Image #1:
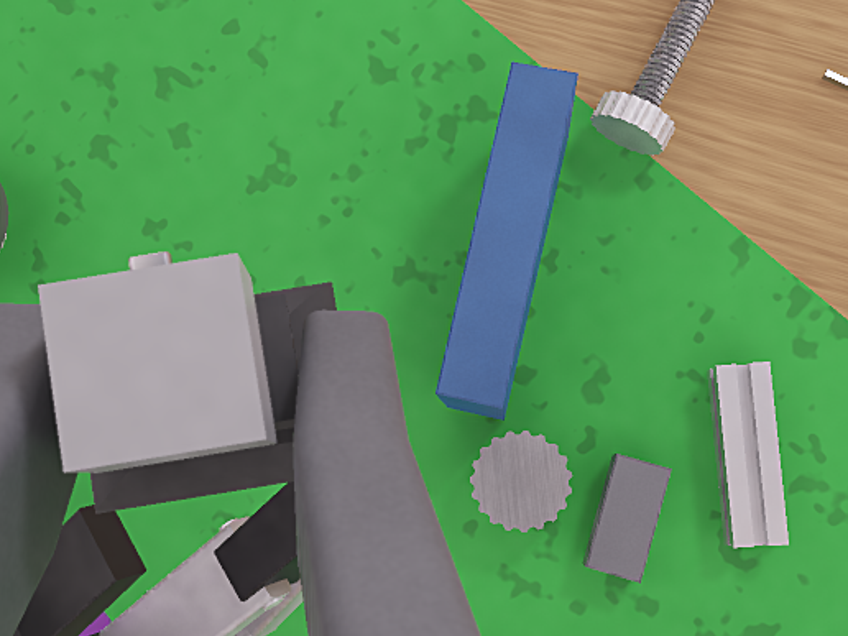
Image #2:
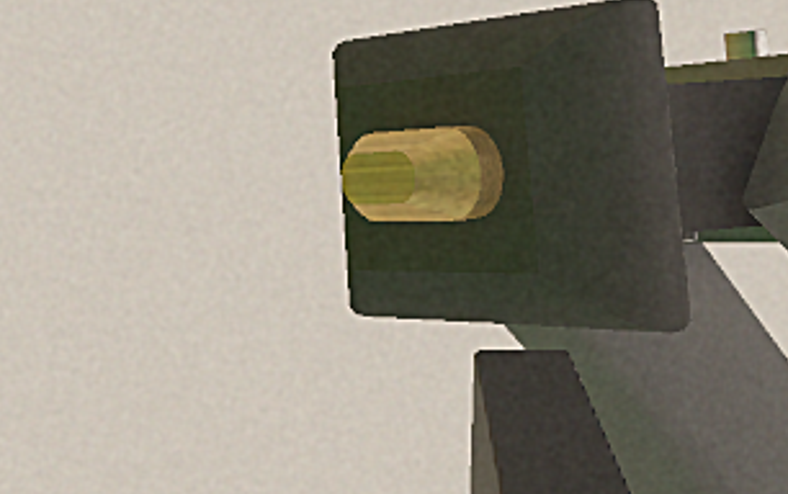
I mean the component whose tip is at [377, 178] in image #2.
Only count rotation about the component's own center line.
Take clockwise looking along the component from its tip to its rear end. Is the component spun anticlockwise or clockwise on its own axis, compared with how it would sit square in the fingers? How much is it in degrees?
Clockwise, 10.5°

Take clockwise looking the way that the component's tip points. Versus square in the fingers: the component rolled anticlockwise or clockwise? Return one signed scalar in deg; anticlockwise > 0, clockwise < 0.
10.5

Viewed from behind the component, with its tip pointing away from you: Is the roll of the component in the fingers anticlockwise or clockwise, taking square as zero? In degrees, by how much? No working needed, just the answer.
Anticlockwise, 10.5°
